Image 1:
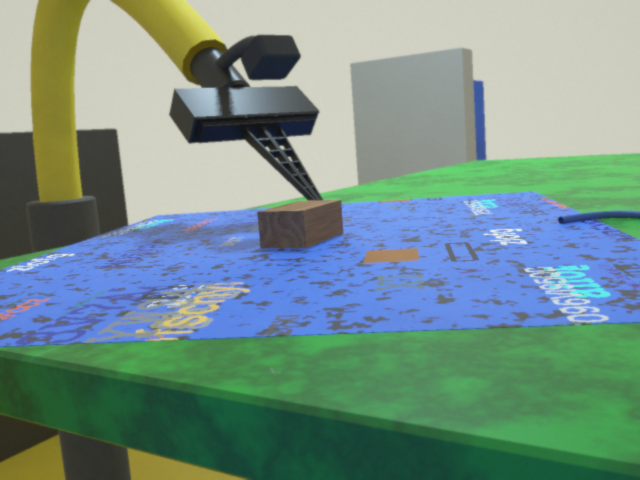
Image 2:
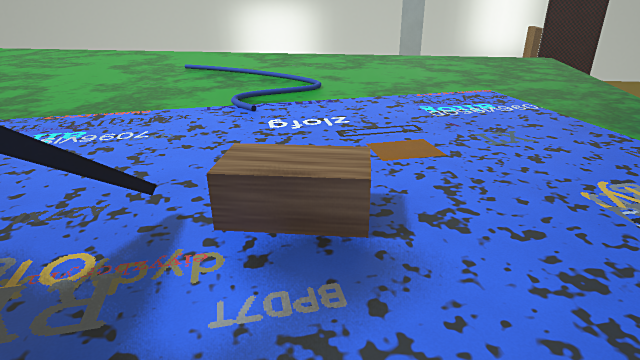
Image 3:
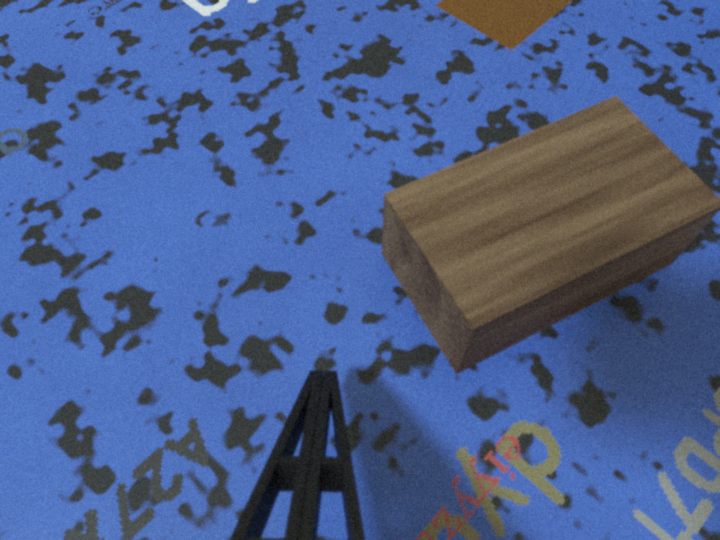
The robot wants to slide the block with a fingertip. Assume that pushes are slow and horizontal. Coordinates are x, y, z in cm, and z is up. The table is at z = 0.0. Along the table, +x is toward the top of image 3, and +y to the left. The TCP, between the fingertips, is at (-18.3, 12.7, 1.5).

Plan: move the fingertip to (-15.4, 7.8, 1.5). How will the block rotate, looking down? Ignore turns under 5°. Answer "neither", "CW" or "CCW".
CCW

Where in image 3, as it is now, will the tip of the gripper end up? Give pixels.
(532, 262)

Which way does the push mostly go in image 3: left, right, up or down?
right
